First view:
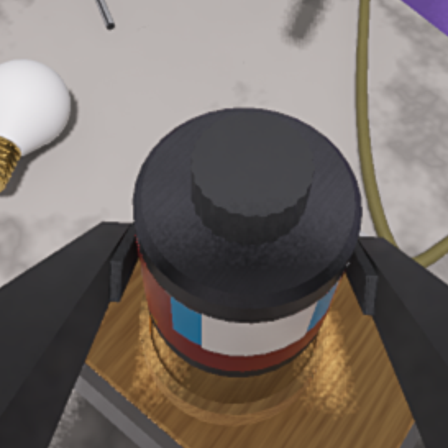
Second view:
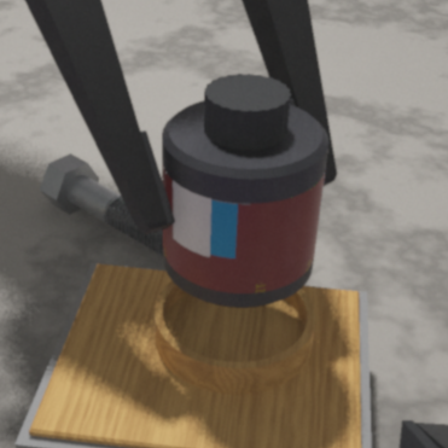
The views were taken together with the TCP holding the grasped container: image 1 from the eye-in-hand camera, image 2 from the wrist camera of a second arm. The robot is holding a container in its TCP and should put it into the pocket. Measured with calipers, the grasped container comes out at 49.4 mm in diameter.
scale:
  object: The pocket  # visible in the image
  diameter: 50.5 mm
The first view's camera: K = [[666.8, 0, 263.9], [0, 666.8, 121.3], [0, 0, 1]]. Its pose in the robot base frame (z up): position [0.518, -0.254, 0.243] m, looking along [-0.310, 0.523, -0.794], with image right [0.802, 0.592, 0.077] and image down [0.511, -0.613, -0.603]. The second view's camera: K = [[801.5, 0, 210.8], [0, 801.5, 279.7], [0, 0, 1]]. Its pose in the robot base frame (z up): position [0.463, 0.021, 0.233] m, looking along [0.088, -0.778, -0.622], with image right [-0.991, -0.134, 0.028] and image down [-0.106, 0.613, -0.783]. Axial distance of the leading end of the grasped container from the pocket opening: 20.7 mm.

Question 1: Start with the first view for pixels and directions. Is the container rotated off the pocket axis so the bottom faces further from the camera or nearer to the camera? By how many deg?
0°
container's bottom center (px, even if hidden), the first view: (238, 286)
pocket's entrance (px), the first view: (235, 314)
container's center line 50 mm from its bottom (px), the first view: (249, 191)
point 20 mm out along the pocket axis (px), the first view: (238, 287)
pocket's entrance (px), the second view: (235, 311)
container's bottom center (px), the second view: (238, 263)
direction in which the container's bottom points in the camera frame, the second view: [-0.02, 0.79, 0.62]
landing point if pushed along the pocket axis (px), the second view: (235, 311)
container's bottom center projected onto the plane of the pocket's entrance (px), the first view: (235, 314)
